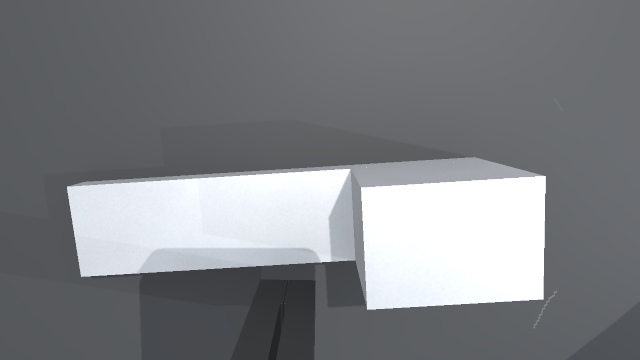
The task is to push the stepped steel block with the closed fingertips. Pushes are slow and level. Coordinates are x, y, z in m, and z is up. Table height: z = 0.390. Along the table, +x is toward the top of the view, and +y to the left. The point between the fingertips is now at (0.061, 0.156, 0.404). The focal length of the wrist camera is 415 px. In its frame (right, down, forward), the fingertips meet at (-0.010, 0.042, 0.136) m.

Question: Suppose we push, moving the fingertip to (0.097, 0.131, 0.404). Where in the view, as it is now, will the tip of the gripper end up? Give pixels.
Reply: (366, 201)

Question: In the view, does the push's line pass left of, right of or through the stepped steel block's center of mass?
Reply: Through it

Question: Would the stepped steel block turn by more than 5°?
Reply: No.

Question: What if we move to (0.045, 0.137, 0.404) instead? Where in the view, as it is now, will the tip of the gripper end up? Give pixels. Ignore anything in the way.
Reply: (345, 352)

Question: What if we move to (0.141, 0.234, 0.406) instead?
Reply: (19, 56)

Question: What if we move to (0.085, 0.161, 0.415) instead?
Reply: (266, 249)

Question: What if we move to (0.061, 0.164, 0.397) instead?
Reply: (265, 298)

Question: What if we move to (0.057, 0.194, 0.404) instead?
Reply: (171, 319)

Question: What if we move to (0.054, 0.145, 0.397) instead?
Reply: (320, 318)
